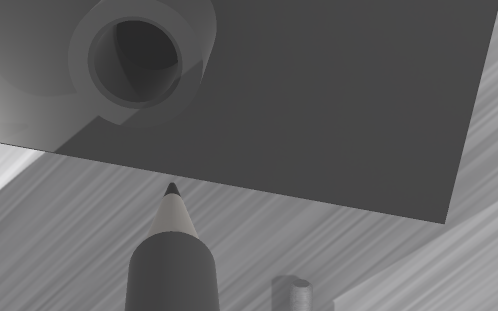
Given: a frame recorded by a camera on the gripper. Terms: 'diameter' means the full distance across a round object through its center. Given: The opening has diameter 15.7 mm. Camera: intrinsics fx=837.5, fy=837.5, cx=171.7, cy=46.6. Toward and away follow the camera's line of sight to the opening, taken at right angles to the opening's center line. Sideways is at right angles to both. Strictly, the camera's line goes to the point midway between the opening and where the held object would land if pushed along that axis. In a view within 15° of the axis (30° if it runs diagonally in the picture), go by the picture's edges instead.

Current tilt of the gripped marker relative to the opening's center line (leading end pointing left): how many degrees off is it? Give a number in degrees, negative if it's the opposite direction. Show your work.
Leading end at [172, 185]
30 mm back along its center line: [172, 279]
If it were straight, that would be at [142, 278]
The difference has a component of 27.4 px right
At about 7.44 px/mm, that's 27.4 / 7.44 = 3.7 mm
Its tail end leans asin(3.7 / 30) = 7° that way, so its leading end points left
Answer: 7
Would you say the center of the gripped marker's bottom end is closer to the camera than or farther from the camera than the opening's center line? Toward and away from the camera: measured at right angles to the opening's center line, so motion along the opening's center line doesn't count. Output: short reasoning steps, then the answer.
Leading end at [172, 185], opening at [134, 63]
Gap along the axis ≈ 15.5 mm
Pushed straight in, it lands at [183, 151]
Its miss has a component of 59.9 px farther from the camera
Scale that way ≈ 5.06 px/mm
Offset = 59.9 / 5.06 = 11.8 mm
Answer: Farther
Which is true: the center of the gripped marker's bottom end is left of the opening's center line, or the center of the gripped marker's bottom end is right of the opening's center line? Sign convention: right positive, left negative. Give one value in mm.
14.9
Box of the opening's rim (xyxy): [92, 21, 177, 103]
